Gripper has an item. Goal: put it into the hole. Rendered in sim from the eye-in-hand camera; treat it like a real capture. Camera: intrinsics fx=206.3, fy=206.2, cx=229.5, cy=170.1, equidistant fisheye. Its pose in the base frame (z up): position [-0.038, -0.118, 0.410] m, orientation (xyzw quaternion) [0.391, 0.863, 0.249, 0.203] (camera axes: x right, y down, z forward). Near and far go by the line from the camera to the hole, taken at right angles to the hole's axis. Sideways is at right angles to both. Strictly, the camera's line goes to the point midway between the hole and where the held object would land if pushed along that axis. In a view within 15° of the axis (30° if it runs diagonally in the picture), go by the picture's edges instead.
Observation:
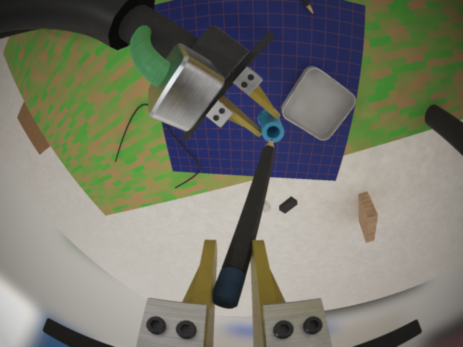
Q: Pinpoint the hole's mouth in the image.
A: (273, 132)
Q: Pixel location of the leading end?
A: (271, 139)
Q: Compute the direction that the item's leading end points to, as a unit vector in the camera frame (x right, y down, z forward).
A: [0.27, -0.52, 0.81]
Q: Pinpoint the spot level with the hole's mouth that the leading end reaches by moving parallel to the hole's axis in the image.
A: (271, 137)
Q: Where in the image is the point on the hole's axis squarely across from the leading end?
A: (273, 133)
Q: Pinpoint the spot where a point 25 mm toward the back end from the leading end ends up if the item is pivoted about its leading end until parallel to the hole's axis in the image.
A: (275, 152)
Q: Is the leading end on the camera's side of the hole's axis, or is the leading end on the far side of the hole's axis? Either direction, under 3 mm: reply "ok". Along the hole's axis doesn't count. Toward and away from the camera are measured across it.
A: far side
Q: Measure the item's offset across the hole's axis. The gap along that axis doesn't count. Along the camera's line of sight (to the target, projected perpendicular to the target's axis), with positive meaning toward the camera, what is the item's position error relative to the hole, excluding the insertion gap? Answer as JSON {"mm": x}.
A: {"mm": -4}
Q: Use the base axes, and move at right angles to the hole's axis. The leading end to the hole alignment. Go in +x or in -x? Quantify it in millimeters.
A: 5 mm -x
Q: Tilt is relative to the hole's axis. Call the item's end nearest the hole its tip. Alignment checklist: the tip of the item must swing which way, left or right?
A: left
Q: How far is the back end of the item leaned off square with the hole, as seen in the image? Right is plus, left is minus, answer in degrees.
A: -11°
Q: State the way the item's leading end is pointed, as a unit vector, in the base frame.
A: [-0.02, 0.14, -0.99]
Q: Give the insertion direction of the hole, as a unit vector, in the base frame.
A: [0.11, -0.02, -0.99]
